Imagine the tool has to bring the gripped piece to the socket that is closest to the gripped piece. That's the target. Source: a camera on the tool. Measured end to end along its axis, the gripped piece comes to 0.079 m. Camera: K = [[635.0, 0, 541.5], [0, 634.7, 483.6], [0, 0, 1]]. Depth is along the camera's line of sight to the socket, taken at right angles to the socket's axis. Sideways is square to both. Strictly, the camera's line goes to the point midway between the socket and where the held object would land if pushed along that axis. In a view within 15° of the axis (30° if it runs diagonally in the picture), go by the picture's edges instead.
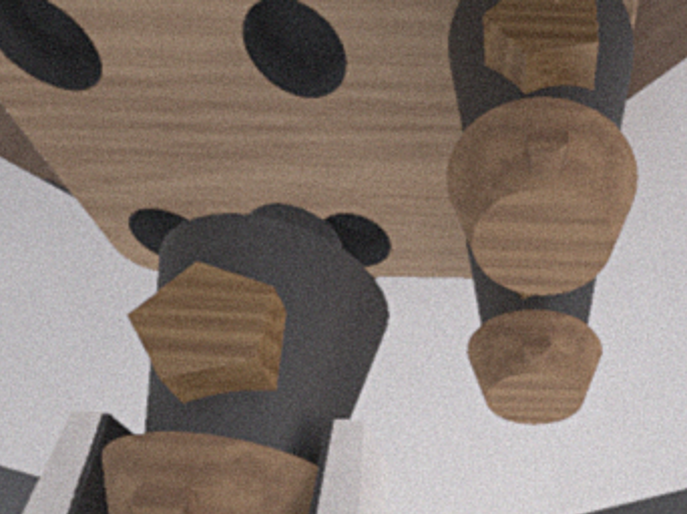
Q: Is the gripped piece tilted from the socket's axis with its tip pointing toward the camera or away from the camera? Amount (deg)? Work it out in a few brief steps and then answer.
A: Tip at [295, 239]
50 mm back along its center line: [247, 430]
If it were straight, that would be at [257, 430]
The difference has a component of 2.2 px away from the camera
At about 2.21 px/mm, that's 2.2 / 2.21 = 1.0 mm
Its rear end leans asin(1.0 / 50) = 1° that way, so its tip points toward the camera
Answer: 1 degree toward
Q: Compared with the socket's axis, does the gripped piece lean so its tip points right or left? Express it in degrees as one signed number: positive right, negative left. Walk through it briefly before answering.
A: Tip at [295, 239]
50 mm back along its center line: [247, 430]
If it were straight, that would be at [257, 430]
The difference has a component of 9.3 px left
At about 5.56 px/mm, that's 9.3 / 5.56 = 1.7 mm
Its rear end leans asin(1.7 / 50) = 2° that way, so its tip points right
Answer: 2
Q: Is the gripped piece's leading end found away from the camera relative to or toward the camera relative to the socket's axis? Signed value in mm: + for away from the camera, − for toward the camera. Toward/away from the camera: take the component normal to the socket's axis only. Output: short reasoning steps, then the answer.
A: Tip at [295, 239], socket at [295, 51]
Gap along the axis ≈ 52.7 mm
Pushed straight in, it lands at [324, 87]
Its miss has a component of 20.9 px away from the camera
Scale that way ≈ 3.5 px/mm
Offset = 20.9 / 3.5 = 6.0 mm
Answer: 6.0
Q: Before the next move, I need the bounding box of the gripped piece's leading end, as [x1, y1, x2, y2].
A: [246, 203, 341, 270]
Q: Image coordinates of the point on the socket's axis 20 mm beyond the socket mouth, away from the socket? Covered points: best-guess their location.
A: [283, 105]
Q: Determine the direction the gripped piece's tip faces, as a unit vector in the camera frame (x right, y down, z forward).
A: [0.03, -0.92, 0.40]
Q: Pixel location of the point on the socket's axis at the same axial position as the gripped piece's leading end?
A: [259, 207]
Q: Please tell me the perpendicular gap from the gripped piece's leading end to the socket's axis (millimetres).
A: 10.2
